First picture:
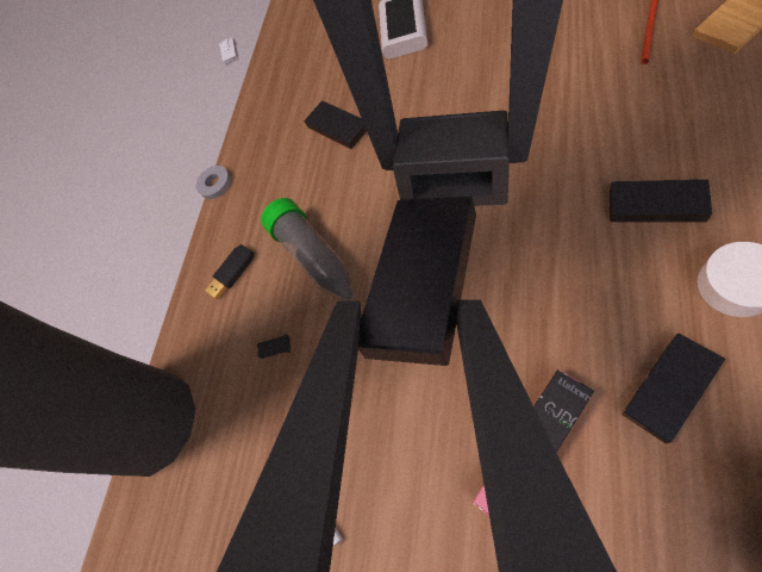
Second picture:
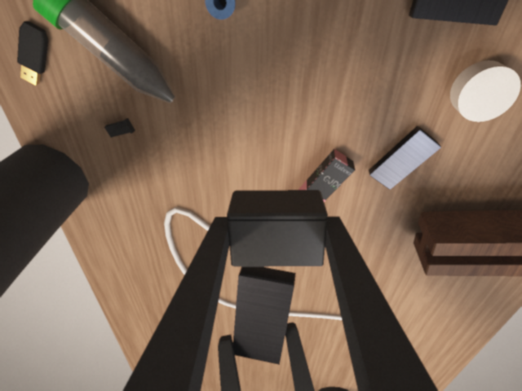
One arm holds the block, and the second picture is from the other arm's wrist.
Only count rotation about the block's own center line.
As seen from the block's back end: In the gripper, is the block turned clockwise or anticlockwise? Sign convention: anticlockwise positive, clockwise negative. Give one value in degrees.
16
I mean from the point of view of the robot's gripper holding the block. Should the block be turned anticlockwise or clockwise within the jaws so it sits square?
clockwise
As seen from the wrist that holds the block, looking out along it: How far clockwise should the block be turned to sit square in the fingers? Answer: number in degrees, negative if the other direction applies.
16
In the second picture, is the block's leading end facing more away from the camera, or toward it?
toward
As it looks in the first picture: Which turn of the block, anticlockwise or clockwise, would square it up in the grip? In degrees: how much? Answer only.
clockwise, 16°
